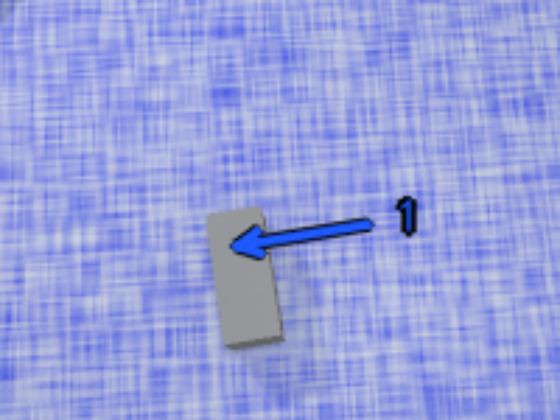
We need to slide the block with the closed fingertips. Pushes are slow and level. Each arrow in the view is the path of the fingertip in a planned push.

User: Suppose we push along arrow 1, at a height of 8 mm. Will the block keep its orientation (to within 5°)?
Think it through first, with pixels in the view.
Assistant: The push goes from (367, 224) to (237, 245).
In the view, it goes mostly left.
The center of mass is at (246, 279).
The push's line passes above the center of mass.
Pushing left, above the center of mass, turns it counterclockwise.
Answer: No.
